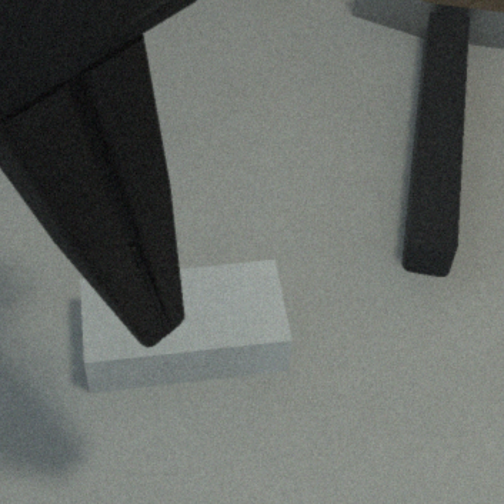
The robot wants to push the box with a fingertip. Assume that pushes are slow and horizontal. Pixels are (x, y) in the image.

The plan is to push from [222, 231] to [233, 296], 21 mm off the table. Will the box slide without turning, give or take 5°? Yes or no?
No
